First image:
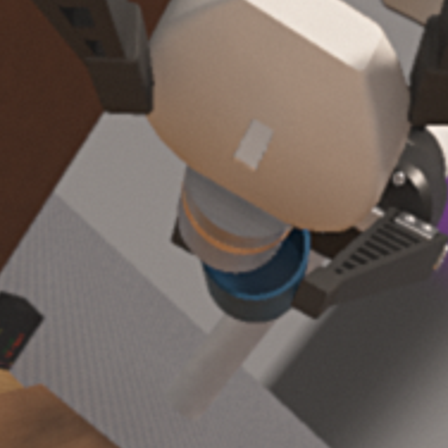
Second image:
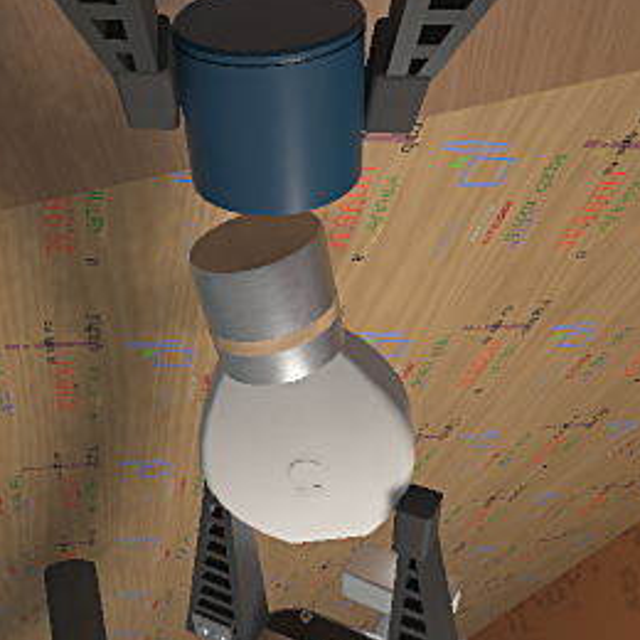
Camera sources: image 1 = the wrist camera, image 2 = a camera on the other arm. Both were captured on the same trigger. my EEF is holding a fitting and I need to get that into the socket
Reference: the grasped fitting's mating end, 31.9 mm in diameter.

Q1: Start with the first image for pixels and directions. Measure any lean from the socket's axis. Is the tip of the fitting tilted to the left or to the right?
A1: The tip is tilted to the left.

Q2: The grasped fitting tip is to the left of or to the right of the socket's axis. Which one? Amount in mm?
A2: 6.4 mm left

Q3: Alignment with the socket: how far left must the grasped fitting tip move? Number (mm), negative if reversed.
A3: -6.4

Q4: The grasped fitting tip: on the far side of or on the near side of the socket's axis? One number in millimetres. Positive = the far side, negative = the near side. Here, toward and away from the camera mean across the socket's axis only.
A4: 1.5

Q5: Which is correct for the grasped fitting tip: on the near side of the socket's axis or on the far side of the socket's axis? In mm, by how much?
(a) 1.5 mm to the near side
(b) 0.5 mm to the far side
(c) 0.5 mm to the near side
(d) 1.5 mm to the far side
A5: d

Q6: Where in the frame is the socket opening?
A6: [254, 244]

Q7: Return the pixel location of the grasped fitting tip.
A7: [231, 220]

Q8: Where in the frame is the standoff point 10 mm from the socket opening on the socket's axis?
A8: [253, 231]

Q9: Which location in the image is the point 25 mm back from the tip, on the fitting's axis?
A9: [246, 182]

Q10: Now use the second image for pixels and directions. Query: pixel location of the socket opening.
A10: [276, 171]

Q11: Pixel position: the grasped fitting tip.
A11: [253, 238]

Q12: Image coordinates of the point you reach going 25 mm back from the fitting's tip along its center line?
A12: [279, 335]

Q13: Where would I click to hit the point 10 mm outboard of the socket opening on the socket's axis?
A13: [279, 216]

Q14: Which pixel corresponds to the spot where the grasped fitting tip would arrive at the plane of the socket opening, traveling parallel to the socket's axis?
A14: [247, 167]

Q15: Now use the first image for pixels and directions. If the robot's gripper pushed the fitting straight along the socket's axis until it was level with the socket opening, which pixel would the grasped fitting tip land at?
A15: [233, 240]

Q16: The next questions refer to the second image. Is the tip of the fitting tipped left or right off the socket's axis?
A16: Left

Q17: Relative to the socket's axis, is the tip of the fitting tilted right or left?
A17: Left
